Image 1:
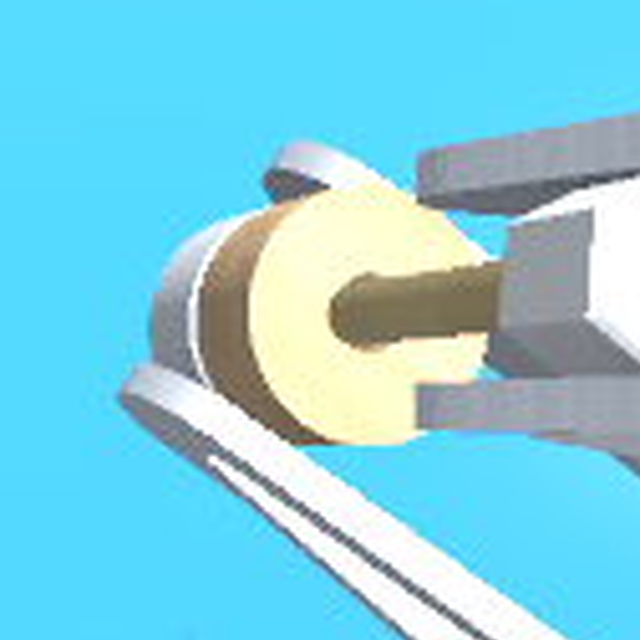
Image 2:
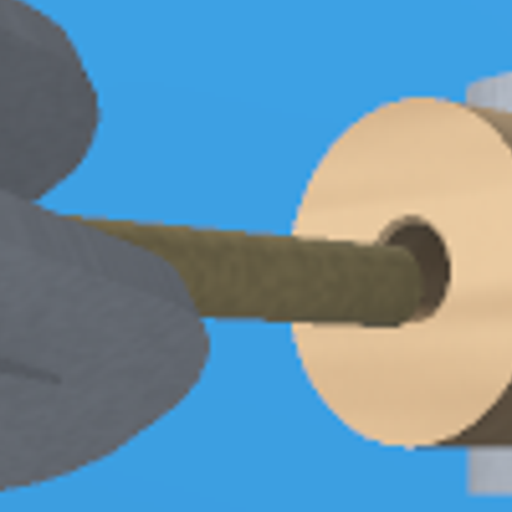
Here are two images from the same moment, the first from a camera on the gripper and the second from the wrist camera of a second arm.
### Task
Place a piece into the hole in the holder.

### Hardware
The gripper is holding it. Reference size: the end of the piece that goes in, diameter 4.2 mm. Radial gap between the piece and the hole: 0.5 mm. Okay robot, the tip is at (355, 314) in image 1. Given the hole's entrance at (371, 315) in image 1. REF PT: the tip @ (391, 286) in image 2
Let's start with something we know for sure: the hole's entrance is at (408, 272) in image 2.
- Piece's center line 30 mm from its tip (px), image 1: (564, 288)
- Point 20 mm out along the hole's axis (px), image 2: (101, 245)
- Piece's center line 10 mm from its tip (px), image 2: (249, 276)
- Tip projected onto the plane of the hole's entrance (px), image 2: (394, 287)
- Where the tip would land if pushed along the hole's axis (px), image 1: (355, 314)

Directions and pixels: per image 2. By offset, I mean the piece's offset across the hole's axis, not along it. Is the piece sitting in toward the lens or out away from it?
out

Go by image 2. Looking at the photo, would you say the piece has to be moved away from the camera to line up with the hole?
No

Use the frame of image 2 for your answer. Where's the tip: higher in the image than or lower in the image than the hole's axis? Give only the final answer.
Lower

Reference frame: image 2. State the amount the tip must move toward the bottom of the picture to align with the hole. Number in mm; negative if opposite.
-0.8
